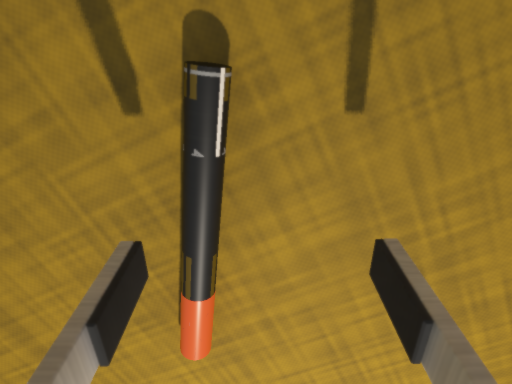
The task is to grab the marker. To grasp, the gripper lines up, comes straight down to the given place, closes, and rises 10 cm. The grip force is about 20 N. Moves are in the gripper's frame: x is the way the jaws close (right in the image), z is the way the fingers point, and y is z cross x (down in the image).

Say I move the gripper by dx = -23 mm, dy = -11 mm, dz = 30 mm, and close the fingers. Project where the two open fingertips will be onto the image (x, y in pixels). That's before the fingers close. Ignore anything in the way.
[106, 186] and [291, 184]

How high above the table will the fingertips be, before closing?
13 mm

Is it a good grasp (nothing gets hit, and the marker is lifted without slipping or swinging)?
No

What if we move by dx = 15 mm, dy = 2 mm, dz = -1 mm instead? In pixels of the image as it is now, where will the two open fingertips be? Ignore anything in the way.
[192, 263] and [418, 261]

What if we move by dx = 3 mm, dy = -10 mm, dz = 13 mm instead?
[160, 211] and [372, 208]
